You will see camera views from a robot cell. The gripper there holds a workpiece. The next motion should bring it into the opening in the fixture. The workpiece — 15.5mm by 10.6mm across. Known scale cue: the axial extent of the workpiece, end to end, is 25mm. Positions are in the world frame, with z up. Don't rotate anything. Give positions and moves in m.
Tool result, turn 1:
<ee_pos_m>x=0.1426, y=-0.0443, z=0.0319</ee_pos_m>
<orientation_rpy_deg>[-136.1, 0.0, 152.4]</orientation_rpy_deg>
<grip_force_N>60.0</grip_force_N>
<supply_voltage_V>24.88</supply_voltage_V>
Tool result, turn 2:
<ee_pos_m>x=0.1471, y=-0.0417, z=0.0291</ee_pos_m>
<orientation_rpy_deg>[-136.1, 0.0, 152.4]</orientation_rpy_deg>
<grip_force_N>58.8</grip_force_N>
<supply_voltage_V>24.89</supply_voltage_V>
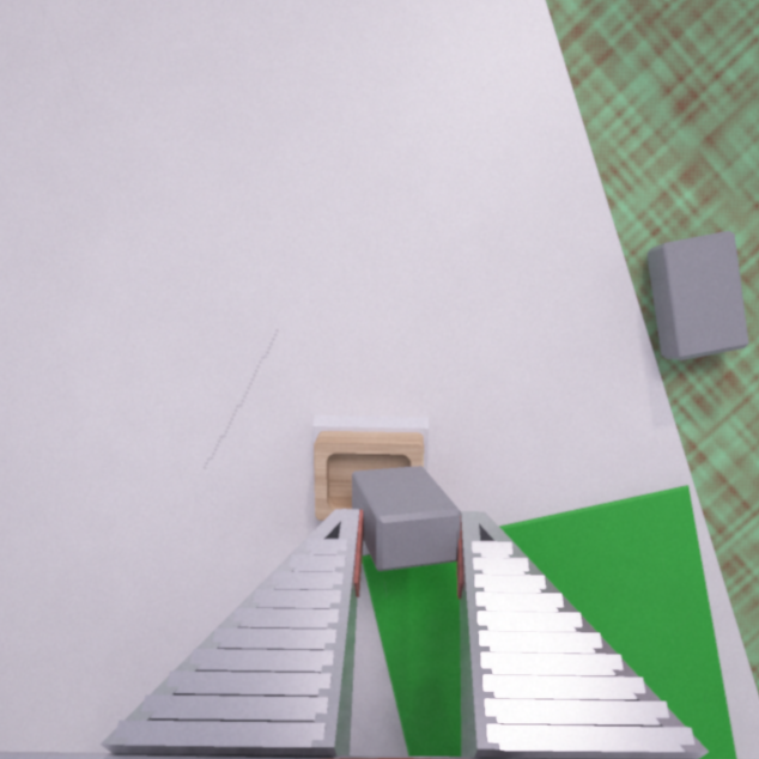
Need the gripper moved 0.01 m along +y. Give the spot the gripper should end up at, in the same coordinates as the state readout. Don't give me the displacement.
x=0.1471, y=-0.0317, z=0.0291

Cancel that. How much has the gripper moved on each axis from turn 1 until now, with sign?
x=0.0045, y=0.0026, z=-0.0028

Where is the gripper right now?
x=0.1471, y=-0.0417, z=0.0291
